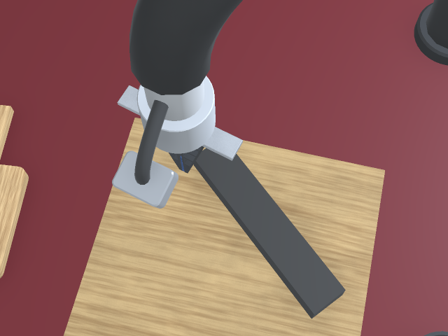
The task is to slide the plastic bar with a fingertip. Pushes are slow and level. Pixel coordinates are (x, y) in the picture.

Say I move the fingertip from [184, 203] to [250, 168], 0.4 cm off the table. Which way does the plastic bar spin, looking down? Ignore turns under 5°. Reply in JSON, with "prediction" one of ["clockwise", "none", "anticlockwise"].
{"prediction": "clockwise"}
